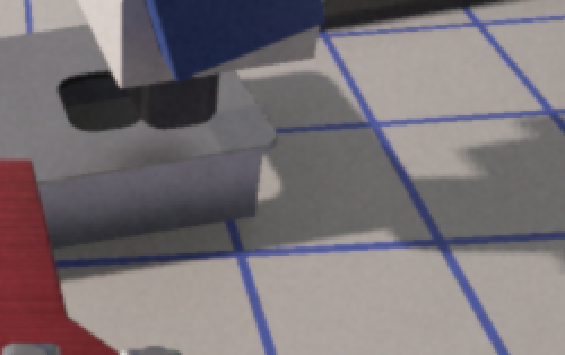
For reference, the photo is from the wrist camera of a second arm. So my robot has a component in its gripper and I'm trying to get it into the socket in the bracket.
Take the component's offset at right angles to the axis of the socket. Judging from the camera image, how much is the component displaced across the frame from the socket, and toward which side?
14 mm toward the right
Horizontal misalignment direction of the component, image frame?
right
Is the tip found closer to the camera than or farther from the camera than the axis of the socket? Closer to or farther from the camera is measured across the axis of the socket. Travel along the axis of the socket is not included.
closer
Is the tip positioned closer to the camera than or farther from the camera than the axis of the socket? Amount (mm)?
14 mm closer
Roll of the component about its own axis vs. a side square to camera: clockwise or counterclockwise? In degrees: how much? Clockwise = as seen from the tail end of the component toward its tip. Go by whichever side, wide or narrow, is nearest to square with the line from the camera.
19° counterclockwise
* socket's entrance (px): (99, 100)
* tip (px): (168, 98)
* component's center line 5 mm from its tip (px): (169, 77)
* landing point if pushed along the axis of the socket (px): (166, 138)
